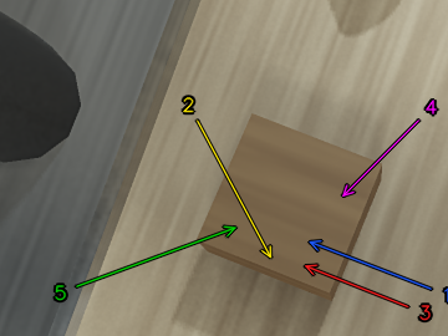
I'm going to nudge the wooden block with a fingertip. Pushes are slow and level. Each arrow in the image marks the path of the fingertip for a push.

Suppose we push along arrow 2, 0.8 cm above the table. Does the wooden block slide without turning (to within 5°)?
No

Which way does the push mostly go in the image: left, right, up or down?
down
